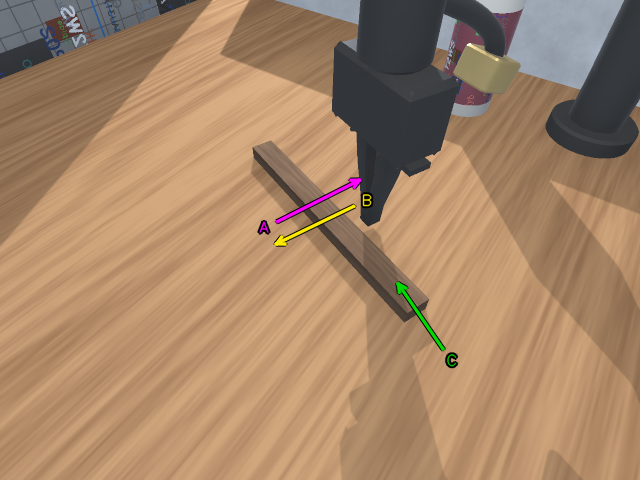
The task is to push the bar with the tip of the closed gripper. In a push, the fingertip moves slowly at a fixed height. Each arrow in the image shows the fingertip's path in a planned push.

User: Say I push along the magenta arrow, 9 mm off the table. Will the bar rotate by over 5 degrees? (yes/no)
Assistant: yes
